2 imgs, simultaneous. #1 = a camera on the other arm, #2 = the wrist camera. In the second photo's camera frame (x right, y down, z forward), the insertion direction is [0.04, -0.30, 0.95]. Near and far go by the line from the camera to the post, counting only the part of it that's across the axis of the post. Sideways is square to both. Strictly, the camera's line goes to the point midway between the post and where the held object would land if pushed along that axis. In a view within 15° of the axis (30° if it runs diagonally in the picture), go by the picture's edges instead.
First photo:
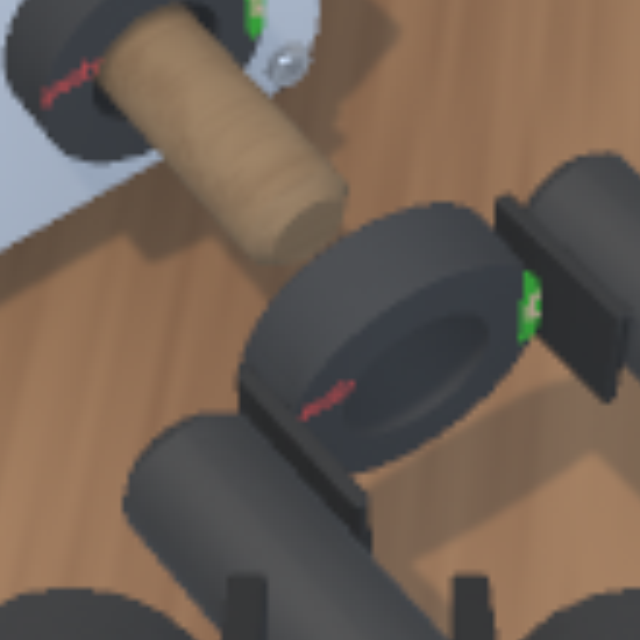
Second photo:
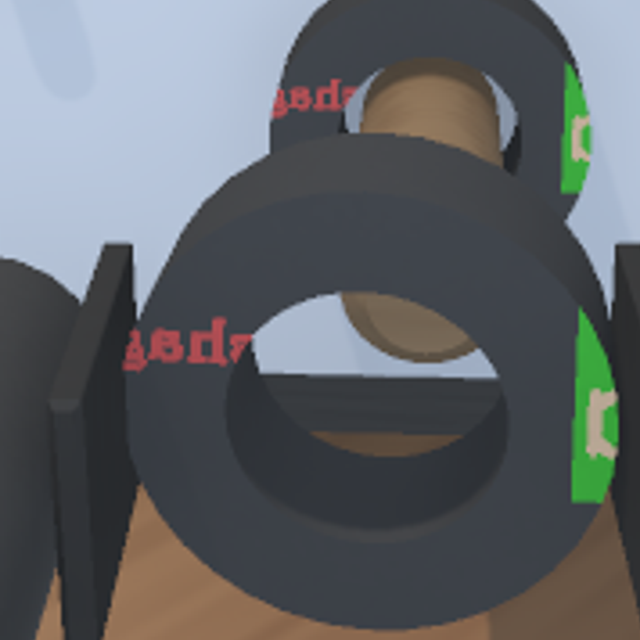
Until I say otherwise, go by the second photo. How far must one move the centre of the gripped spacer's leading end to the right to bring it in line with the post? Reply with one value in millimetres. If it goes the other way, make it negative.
2.8
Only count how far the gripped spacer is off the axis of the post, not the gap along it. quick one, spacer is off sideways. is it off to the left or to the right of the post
to the left
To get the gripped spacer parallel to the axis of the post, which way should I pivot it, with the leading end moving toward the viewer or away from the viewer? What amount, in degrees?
0°
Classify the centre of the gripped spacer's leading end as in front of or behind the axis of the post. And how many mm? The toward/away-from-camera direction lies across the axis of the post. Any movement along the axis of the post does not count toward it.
In front, 4.1 mm
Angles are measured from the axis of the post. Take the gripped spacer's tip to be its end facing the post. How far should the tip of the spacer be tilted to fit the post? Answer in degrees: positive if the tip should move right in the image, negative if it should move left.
-4°
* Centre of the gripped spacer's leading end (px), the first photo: (366, 310)
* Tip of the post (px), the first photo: (309, 231)
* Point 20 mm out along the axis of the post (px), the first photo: (433, 369)
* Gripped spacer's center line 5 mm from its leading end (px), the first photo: (395, 348)
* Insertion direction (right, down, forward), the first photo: [-0.59, -0.65, 0.47]
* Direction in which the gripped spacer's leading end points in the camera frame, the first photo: [-0.54, -0.68, 0.50]
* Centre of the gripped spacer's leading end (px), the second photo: (381, 343)
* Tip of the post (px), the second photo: (426, 300)
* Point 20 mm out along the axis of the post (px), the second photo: (422, 470)
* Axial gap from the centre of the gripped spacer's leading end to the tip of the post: 13.1 mm
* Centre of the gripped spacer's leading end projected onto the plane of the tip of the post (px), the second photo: (388, 245)
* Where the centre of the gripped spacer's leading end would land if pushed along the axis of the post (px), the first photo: (285, 219)
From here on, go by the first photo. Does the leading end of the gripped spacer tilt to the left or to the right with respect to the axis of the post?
Right
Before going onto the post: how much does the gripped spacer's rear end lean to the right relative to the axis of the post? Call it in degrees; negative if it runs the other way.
-3
